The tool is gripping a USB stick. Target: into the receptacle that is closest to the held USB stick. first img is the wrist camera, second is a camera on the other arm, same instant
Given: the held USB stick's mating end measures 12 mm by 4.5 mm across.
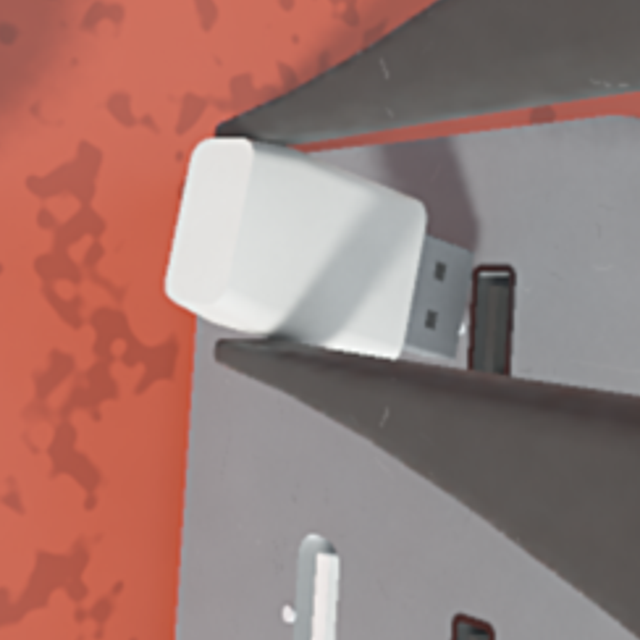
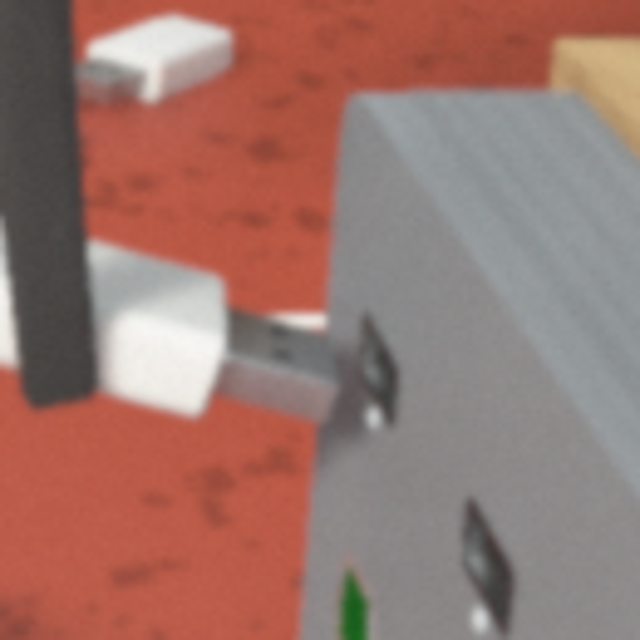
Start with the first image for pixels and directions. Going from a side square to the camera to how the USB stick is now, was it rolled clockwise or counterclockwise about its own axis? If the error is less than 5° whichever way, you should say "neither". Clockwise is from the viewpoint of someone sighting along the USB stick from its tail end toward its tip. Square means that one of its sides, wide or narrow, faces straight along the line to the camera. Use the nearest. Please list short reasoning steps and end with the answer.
Across its tip, its midline runs from (439, 358) to (458, 252)
Square to the camera, that would run from (429, 356) to (468, 253)
So it's rolled about 12° counterclockwise
Answer: Counterclockwise
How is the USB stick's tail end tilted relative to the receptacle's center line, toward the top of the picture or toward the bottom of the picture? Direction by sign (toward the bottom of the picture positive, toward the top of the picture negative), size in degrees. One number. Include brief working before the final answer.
Tip at (448, 305)
30 mm back along its center line: (268, 241)
If it were straight, that would be at (213, 284)
The difference has a component of 45.8 px toward the top of the picture
At about 10.01 px/mm, that's 45.8 / 10.01 = 4.6 mm
Its tail end leans asin(4.6 / 30) = 9° that way, so its tip points toward the bottom of the picture
Answer: -9
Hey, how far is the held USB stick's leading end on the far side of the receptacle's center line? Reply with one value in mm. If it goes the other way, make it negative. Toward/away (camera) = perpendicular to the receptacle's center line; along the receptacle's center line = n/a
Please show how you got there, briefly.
The first image: tip at (448, 305), receptacle at (490, 329)
The second image: tip at (329, 379), receptacle at (378, 369)
Let g be the gap along the axis, d the offset away from the first image's camera, and s the offset downward in the first image
s ≈ -2.2 mm
In the first image it looks 4.5 mm out along the axis: 0.74 g + 0.67 d + 0.01 s = 4.5
In the second image it looks 0.8 mm across the axis (down is positive): 0.89 d + 0.46 s = 0.8
Solving: g = 4.3 mm, d = 2.0 mm
Answer: 2.0
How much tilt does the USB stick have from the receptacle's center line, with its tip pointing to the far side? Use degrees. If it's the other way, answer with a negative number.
14
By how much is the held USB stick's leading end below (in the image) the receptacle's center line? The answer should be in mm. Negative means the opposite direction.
-2.2
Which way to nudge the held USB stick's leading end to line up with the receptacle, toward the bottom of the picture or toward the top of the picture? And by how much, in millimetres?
Down, 2.2 mm
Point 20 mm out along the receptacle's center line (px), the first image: (339, 316)
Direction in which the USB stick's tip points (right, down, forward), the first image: [0.78, 0.23, 0.58]
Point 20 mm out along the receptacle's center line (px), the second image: (175, 375)
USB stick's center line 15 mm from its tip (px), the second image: (182, 338)
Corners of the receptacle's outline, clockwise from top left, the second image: (366, 321), (396, 374), (392, 420), (362, 365)
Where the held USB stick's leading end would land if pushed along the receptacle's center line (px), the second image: (371, 377)
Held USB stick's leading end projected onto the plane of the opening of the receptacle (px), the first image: (479, 307)
